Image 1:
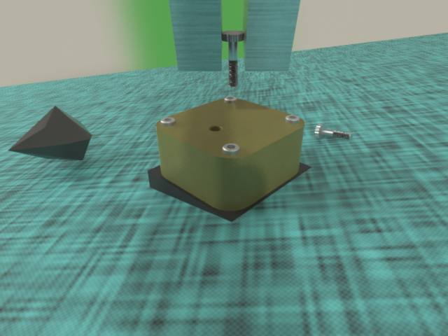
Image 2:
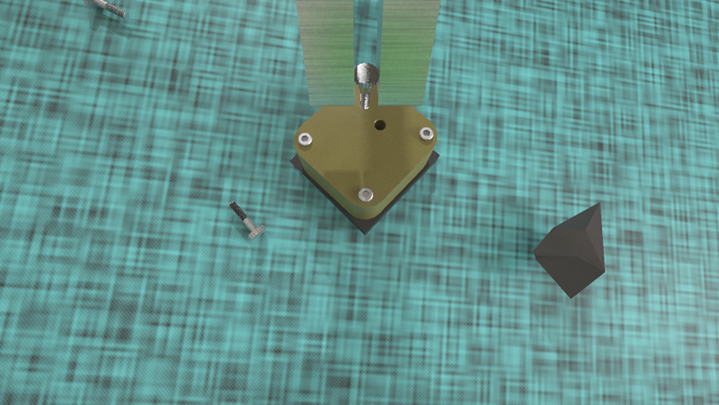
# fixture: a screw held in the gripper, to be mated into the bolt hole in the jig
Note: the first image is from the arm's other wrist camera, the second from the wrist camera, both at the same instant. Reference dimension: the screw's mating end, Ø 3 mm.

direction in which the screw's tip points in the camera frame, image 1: [0.02, 0.85, 0.53]
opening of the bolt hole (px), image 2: (379, 124)
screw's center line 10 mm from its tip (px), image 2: (365, 86)
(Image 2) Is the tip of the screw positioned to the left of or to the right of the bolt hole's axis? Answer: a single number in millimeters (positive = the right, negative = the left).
-5.9
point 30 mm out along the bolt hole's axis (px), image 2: (386, 74)
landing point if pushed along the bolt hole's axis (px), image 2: (363, 126)
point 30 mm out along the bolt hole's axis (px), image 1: (213, 35)
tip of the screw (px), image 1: (233, 85)
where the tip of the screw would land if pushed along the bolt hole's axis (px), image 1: (232, 127)
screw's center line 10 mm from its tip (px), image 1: (232, 54)
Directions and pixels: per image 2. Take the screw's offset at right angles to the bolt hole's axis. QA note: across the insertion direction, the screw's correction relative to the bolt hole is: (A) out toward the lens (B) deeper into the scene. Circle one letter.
B
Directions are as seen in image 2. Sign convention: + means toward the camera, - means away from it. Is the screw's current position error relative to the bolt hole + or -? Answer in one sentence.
The error is +.
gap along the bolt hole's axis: 14.6 mm
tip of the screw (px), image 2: (364, 105)
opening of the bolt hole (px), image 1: (215, 128)
